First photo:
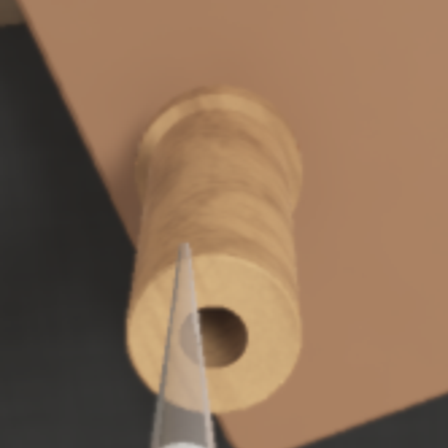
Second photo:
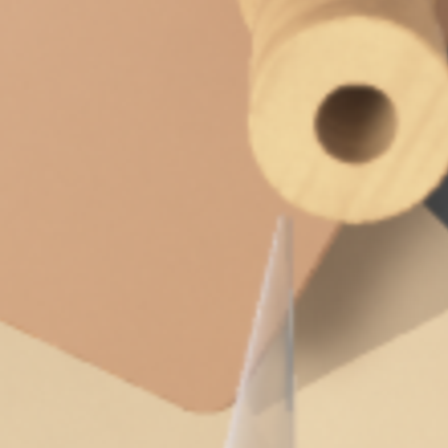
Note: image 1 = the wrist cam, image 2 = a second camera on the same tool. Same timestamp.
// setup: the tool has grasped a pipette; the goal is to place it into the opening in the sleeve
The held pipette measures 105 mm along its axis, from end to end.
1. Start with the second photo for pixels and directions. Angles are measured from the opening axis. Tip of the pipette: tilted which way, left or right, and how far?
2° to the right

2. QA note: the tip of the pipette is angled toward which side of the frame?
Right

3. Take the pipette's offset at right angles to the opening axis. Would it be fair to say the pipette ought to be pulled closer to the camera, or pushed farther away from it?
pulled

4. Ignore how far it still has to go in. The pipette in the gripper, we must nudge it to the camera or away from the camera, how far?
To the camera, 9 mm.

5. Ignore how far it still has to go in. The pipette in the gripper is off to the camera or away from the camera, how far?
Away from the camera, 9 mm.

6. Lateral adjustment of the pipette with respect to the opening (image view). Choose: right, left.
Right
